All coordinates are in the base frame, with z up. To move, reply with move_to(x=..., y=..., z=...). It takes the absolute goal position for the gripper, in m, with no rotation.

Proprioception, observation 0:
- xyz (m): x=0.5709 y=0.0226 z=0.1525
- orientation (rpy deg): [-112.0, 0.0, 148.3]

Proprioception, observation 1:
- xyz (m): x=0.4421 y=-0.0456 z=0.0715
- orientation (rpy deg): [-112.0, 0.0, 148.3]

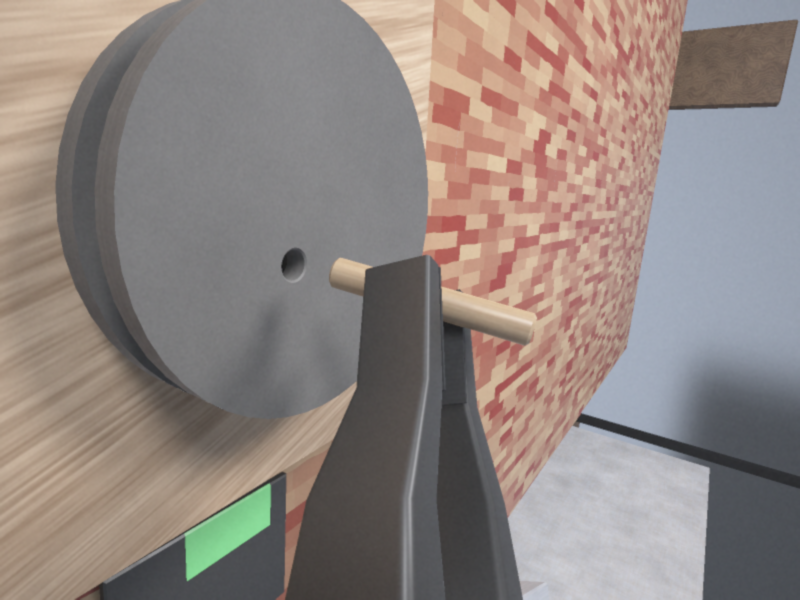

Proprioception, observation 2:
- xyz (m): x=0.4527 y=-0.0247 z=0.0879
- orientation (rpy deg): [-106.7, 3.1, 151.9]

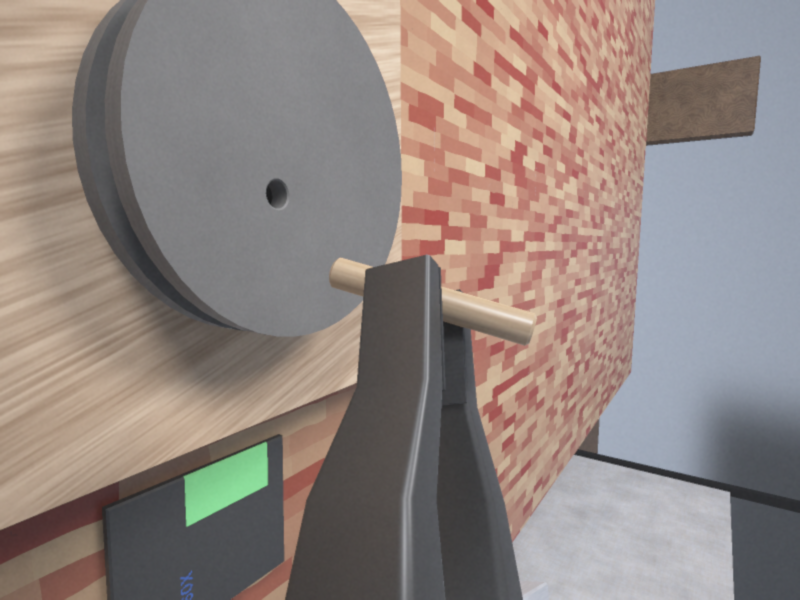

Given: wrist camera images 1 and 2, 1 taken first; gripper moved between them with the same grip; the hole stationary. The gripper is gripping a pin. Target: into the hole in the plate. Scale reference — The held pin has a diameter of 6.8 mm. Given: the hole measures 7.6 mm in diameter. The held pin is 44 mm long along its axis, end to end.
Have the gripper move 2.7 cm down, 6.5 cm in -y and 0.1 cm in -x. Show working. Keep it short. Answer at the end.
Now at x=0.4527 y=-0.0247 z=0.0879
Move by x=-0.0010 y=-0.0650 z=-0.0270
x: 0.4527 - 0.0010 = 0.4517
y: -0.0247 - 0.0650 = -0.0897
z: 0.0879 - 0.0270 = 0.0609
=> move_to(x=0.4517, y=-0.0897, z=0.0609)
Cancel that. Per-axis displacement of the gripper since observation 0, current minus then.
x=-0.1182 y=-0.0473 z=-0.0646
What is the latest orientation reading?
[-106.7, 3.1, 151.9]
